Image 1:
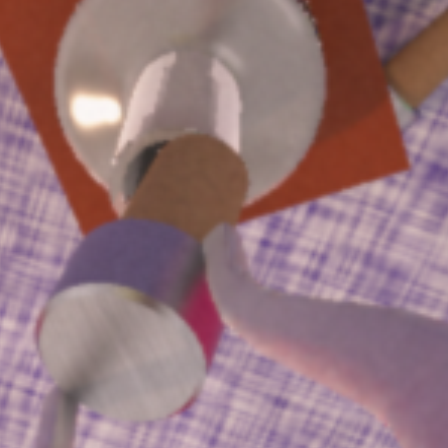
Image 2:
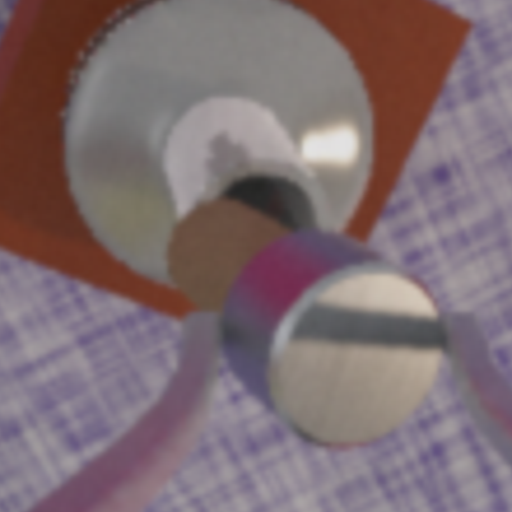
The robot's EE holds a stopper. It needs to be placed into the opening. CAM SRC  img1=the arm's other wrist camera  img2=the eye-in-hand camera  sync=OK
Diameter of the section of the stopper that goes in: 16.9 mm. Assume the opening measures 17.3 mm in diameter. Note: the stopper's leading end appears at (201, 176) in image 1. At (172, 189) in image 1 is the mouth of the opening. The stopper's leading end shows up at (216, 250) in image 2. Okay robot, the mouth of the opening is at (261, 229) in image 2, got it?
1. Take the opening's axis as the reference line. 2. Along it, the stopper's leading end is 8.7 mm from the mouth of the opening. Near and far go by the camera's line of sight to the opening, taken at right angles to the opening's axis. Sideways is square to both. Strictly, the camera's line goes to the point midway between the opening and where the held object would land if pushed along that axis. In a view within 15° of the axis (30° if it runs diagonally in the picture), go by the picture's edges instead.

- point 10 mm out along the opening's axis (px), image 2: (270, 249)
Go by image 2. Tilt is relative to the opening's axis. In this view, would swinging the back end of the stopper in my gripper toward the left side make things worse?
No
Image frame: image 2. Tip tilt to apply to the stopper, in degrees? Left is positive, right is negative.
-15°
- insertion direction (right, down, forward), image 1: [0.09, -0.50, 0.86]
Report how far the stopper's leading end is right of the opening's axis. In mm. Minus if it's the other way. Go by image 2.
-7.3
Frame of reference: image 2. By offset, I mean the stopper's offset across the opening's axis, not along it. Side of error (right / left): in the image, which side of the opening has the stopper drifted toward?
Left
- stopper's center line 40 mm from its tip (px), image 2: (342, 345)
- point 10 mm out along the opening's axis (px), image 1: (168, 212)
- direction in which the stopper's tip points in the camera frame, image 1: [0.28, -0.64, 0.72]
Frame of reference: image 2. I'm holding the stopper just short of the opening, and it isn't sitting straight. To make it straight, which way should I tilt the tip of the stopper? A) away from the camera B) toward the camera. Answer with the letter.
A
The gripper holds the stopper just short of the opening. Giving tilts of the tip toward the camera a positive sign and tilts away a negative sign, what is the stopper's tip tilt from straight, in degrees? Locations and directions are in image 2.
+7°
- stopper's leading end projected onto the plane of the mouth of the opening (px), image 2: (210, 233)
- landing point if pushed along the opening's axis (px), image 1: (203, 157)
